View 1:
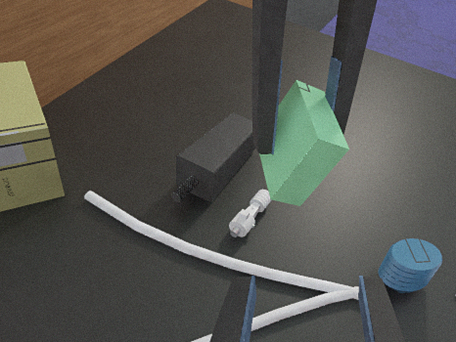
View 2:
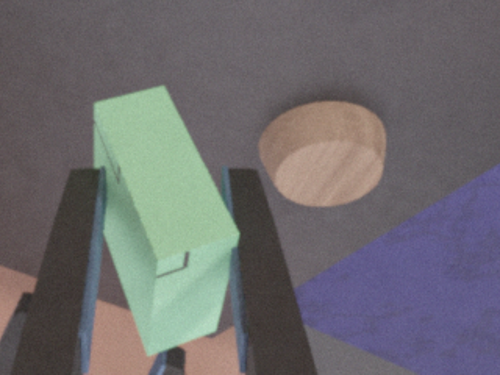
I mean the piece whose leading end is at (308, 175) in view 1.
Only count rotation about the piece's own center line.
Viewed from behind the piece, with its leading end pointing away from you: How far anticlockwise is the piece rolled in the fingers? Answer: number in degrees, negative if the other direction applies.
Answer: 21
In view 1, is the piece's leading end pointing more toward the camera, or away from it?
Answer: Toward
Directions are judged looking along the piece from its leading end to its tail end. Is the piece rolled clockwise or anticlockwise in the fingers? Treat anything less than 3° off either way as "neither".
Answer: Clockwise
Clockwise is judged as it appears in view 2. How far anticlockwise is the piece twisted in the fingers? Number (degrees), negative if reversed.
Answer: 21
